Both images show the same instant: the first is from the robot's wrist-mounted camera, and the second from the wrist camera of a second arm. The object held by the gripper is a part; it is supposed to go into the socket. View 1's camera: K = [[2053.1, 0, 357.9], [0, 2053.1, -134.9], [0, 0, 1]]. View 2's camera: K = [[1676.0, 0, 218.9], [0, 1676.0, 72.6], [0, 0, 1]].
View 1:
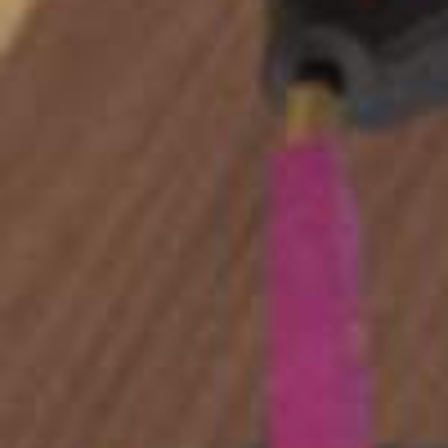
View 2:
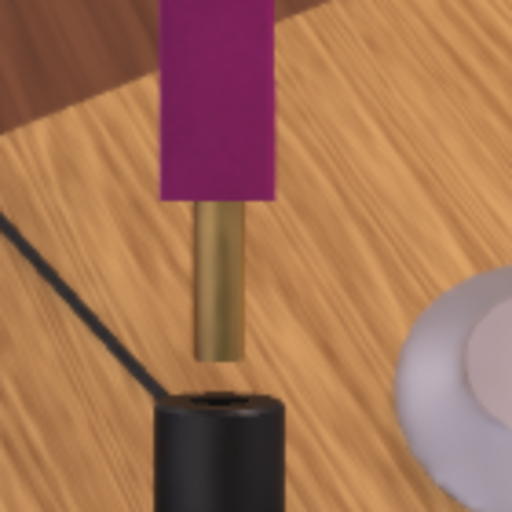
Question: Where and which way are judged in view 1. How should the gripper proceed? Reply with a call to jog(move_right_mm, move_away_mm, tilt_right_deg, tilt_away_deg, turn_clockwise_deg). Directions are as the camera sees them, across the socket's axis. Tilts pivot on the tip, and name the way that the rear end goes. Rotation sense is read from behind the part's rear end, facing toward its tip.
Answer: jog(0.9, -0.2, 0, 0, 0)
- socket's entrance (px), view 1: [320, 80]
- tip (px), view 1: [311, 101]
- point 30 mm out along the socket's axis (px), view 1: [327, 286]
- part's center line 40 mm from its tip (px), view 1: [319, 406]
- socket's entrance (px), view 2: [219, 400]
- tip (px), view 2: [219, 359]
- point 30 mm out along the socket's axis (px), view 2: [219, 32]
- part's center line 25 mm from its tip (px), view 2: [217, 54]
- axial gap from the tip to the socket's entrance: 3.2 mm
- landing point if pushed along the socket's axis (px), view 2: [219, 399]
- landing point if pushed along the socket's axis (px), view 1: [311, 82]
